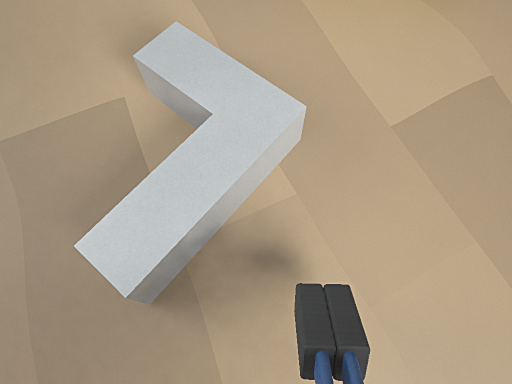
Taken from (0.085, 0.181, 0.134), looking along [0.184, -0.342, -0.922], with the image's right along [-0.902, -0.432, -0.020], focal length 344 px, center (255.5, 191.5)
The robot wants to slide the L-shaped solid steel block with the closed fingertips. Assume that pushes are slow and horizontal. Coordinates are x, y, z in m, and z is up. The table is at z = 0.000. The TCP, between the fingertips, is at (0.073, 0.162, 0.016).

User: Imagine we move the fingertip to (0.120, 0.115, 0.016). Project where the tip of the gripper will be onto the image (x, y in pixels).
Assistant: (253, 135)

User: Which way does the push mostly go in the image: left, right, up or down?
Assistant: up

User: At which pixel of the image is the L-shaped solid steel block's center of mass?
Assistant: (202, 148)

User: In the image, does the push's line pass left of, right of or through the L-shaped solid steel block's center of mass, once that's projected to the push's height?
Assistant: Right of it

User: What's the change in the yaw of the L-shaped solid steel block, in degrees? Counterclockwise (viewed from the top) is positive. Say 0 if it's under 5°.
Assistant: 16

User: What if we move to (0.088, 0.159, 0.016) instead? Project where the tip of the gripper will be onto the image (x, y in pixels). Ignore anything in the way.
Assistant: (284, 269)

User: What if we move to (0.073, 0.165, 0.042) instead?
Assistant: (331, 299)

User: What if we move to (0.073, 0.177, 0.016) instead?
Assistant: (303, 343)
